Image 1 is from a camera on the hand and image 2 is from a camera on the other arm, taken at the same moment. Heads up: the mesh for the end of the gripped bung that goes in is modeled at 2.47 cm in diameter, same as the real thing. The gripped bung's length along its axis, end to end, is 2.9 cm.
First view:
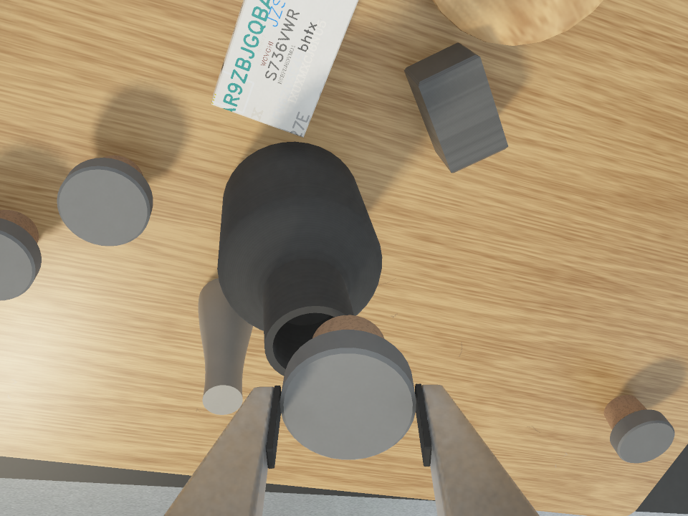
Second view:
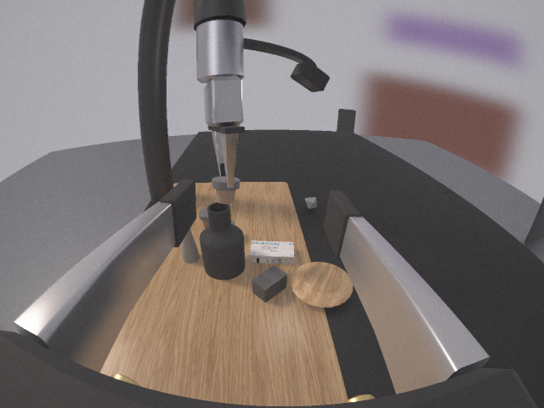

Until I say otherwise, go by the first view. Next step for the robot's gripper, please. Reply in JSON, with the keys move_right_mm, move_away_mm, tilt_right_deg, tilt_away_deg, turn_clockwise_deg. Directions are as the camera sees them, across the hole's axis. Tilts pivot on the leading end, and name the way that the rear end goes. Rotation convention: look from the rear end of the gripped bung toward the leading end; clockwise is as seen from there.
{"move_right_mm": -10.6, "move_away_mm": 6.3, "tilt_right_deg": 7, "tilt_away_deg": 8, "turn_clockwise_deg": 0}
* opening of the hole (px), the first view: [312, 345]
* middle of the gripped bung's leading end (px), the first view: [348, 348]
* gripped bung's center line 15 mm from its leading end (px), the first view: [348, 377]
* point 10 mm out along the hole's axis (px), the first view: [315, 365]
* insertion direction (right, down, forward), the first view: [-0.14, -0.50, 0.86]
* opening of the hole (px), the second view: [218, 207]
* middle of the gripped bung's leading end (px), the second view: [225, 201]
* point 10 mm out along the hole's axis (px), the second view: [218, 200]
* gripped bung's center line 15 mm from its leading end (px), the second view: [225, 189]
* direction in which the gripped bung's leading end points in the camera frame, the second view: [-0.09, 0.95, 0.30]
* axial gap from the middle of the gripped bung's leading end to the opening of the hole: 12 mm
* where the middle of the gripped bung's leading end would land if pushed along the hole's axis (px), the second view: [225, 209]
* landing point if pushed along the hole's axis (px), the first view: [342, 323]
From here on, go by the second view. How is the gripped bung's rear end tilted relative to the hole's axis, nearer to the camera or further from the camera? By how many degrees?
9° further
